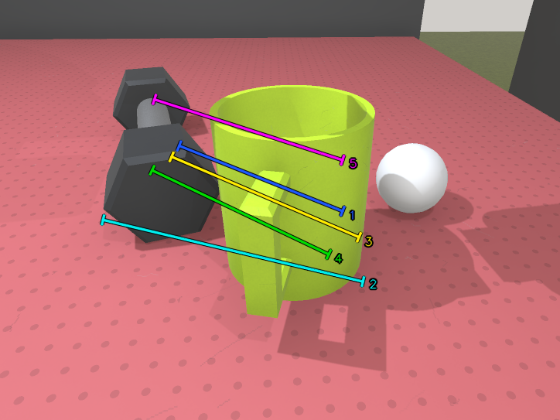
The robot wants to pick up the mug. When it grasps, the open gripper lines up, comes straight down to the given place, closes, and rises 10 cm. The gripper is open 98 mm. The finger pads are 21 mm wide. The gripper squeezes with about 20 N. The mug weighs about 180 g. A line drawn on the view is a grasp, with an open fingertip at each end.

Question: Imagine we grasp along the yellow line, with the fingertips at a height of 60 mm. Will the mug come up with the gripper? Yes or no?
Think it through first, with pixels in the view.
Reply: Open fingertips: (171, 156) and (358, 237)
Way in: clear.
The fingers overlap it by 21 mm from their tips.
Width at the pads: 53 mm
Once gripped, the pads press on it head-on.
Weight: about 180 g
Center of mass: (291, 204), 29 mm horizontally from the middle of where it's gripped
The pads can hold that.
Answer: Yes
